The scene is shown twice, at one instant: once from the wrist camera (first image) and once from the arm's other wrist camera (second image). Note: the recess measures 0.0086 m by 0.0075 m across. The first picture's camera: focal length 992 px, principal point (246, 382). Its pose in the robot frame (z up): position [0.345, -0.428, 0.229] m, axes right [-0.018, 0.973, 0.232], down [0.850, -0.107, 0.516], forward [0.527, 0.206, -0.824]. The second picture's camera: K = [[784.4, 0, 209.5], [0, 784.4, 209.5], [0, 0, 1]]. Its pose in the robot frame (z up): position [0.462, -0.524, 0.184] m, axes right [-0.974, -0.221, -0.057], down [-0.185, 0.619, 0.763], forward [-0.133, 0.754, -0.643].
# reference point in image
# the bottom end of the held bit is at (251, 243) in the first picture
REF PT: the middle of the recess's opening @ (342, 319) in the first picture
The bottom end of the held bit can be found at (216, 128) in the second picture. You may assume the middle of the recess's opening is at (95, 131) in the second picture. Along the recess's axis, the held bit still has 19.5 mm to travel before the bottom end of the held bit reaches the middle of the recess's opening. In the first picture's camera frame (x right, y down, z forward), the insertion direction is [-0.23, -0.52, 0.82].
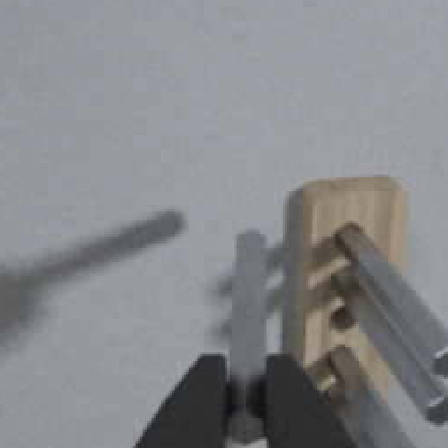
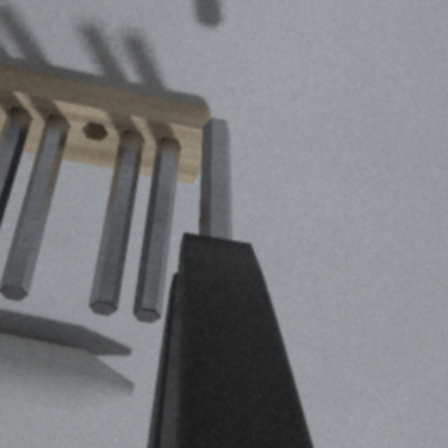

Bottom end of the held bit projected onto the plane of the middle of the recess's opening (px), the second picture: (219, 81)
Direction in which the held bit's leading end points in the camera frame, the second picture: [0.01, -0.58, 0.81]
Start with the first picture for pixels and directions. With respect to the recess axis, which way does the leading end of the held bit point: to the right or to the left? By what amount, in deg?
Right, 14 degrees
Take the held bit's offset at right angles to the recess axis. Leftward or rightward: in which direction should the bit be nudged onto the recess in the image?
Rightward
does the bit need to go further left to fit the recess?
no
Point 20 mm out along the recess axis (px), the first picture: (367, 357)
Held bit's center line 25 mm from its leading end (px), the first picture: (249, 294)
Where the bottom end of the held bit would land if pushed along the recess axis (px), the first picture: (232, 210)
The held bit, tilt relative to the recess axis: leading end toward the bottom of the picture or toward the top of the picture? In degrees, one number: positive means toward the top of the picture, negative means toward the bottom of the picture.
0
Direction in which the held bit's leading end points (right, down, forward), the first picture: [0.02, -0.54, 0.84]
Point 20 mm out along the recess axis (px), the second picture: (84, 178)
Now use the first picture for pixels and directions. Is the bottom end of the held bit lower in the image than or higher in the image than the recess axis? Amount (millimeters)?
Higher, 33.4 mm
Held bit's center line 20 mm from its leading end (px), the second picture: (216, 168)
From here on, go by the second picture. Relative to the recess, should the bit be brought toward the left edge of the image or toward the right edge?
It should be brought toward the left edge.
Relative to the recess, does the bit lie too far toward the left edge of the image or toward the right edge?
It lies too far toward the right edge.
